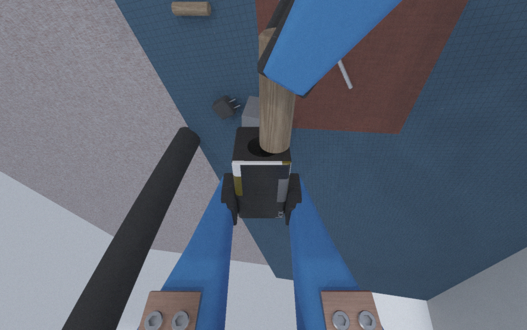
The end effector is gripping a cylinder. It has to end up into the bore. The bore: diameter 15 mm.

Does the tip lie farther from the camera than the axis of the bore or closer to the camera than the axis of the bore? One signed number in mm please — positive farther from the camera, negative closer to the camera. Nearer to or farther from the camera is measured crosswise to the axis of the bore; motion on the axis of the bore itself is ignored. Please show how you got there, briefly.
Tip at (274, 144), bore at (263, 146)
Gap along the axis ≈ 0.4 mm
Pushed straight in, it lands at (274, 145)
Its miss has a component of 1.2 px farther from the camera
Scale that way ≈ 1.36 px/mm
Offset = 1.2 / 1.36 = 0.9 mm
=> +0.9

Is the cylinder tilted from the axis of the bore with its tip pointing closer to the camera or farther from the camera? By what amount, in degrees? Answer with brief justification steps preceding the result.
Tip at (274, 144)
20 mm back along its center line: (276, 106)
If it were straight, that would be at (276, 105)
The difference has a component of 0.9 px closer to the camera
At about 1.25 px/mm, that's 0.9 / 1.25 = 0.7 mm
Its rear end leans asin(0.7 / 20) = 2° that way, so its tip points farther from the camera
=> farther, 2°

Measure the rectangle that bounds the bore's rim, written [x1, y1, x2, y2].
[247, 136, 279, 157]

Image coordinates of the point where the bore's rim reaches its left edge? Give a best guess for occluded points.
(247, 145)

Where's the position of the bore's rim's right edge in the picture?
(279, 146)

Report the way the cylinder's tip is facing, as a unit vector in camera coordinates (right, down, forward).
[-0.01, 0.70, 0.72]
